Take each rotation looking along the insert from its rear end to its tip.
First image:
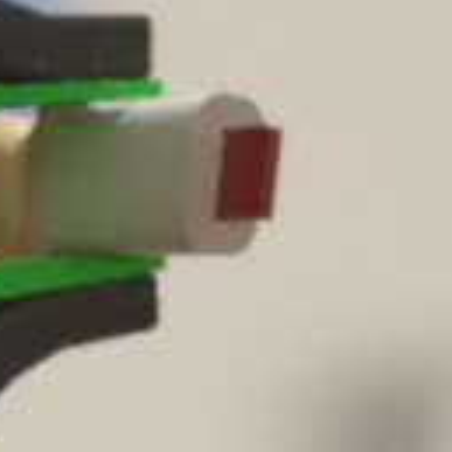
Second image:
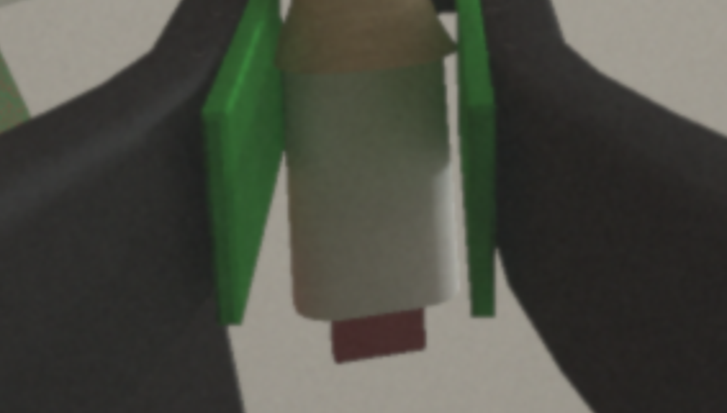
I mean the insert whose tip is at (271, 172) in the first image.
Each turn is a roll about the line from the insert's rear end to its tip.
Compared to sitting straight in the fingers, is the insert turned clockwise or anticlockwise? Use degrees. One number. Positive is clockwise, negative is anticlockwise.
-11.1

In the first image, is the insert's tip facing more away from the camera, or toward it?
toward
